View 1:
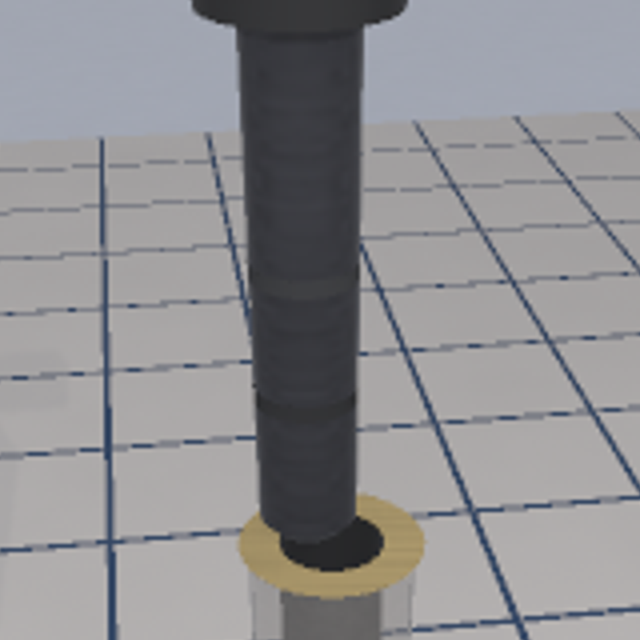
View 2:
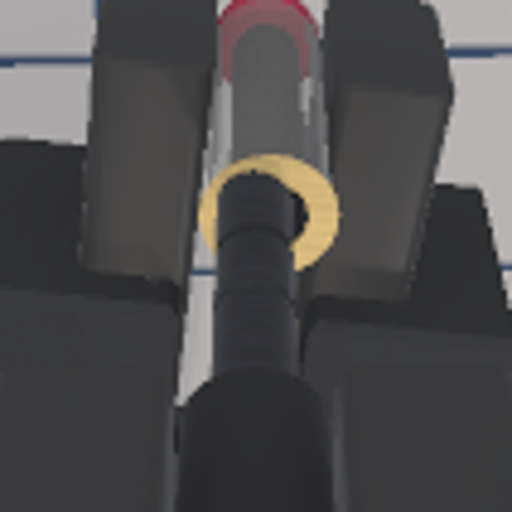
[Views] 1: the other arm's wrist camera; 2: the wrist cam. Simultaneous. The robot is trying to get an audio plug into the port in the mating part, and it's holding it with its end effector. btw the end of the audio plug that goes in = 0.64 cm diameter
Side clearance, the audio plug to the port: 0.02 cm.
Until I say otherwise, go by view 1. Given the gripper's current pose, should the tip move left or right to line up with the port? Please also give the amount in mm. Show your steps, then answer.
Tip at (308, 522), port at (331, 541)
Gap along the axis ≈ 0.2 mm
Pushed straight in, it lands at (308, 524)
Its miss has a component of 23.4 px left
Scale that way ≈ 15.32 px/mm
Offset = 23.4 / 15.32 = 1.5 mm
Answer: 1.5 mm right
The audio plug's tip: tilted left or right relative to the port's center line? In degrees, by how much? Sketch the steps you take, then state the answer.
Tip at (308, 522)
20 mm back along its center line: (302, 212)
If it were straight, that would be at (303, 211)
The difference has a component of 0.4 px left
At about 18.32 px/mm, that's 0.4 / 18.32 = 0.0 mm
Its back end leans asin(0.0 / 20) = 0° that way
Answer: 0°
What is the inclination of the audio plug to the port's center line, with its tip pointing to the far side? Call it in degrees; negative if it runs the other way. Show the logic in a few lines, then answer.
If it were straight, the audio plug would be seen about 57° from end-on
It's seen about 57° from end-on
Its back end leans 57 - 57 = 0°
Answer: 0
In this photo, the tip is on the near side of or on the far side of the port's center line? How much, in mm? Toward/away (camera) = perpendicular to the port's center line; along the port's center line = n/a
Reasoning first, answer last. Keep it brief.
View 1: tip at (308, 522), port at (331, 541)
View 2: tip at (254, 196), port at (269, 217)
Let g be the gap along the axis, d the offset away from view 1's camera, and s the offset to the right in view 1
s ≈ -1.5 mm
In view 1 it looks 1.2 mm out along the axis: 0.83 g + 0.56 d + 0.01 s = 1.2
In view 2 it looks -1.7 mm out along the axis: 0.54 g - 0.84 d + 0.12 s = -1.7
Solving: g = 0.2 mm, d = 1.9 mm
Answer: 1.9 mm to the far side
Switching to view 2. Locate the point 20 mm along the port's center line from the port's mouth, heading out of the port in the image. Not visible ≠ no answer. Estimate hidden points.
(271, 360)
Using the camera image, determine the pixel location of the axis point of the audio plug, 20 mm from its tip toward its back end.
(254, 340)
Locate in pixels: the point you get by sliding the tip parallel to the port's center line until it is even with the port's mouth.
(254, 195)
